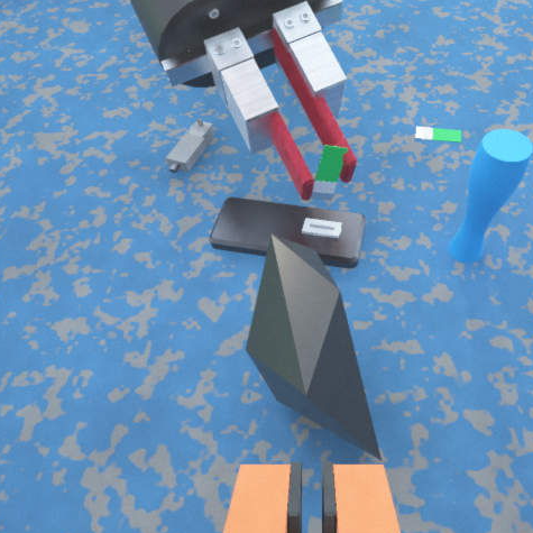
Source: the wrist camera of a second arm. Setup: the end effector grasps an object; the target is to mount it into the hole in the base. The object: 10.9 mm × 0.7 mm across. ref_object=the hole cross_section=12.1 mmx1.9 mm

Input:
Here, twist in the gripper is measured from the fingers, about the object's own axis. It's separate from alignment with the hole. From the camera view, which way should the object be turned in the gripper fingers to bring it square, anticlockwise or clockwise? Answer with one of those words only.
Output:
anticlockwise
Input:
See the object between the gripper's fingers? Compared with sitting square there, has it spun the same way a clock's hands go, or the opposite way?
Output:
It has spun the same way as a clock's hands, by 12°.
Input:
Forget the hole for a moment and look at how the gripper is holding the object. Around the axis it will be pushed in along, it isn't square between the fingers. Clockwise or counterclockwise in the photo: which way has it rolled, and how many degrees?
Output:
clockwise, 12 degrees
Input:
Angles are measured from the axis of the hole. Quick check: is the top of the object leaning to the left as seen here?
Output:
No.
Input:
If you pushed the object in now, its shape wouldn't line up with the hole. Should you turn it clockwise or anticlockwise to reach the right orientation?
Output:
Turn it clockwise.
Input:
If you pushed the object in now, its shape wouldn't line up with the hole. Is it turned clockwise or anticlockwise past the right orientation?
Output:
It's turned anticlockwise past it.
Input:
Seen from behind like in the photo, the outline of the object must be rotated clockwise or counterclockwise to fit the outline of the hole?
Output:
clockwise
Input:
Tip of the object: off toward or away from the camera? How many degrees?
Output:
Toward, 13°
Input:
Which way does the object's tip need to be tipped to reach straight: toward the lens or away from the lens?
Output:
Away from the lens, by 13°.
